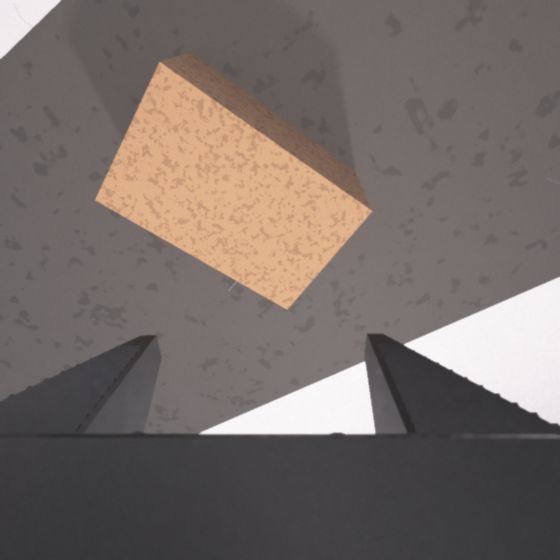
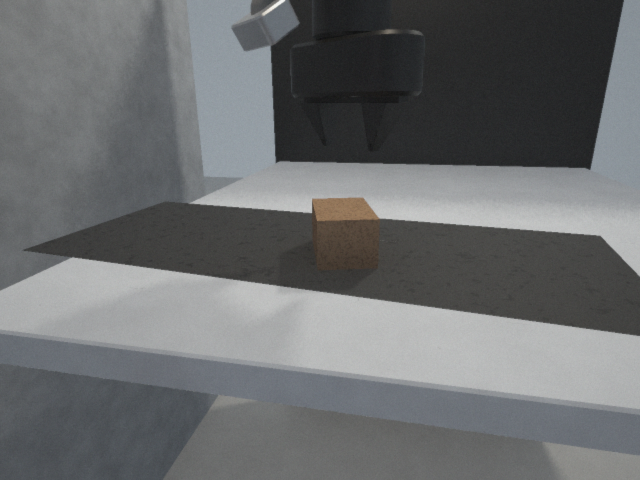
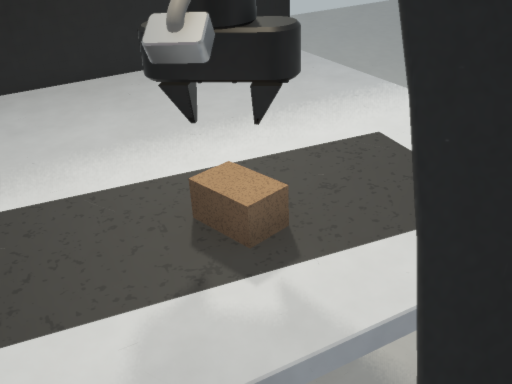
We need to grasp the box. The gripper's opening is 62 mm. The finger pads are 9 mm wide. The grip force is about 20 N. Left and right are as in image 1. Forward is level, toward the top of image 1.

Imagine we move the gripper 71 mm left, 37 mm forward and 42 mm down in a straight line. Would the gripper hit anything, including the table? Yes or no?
No
